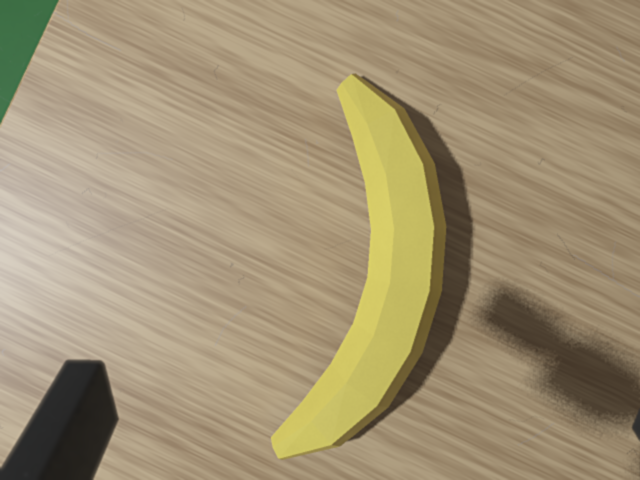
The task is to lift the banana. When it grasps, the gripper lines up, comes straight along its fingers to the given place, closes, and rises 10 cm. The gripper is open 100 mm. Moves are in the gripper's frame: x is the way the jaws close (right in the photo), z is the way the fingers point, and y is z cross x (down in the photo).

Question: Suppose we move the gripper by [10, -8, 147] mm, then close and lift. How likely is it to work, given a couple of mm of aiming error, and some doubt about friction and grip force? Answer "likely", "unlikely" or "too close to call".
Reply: too close to call

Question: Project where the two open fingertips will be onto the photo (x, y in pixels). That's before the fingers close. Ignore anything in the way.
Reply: [254, 115] and [496, 117]

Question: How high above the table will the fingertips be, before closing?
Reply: 16 mm

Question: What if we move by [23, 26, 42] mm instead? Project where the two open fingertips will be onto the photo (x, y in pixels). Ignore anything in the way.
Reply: [262, 348] and [619, 353]

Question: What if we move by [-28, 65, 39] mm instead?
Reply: [104, 446] and [425, 452]
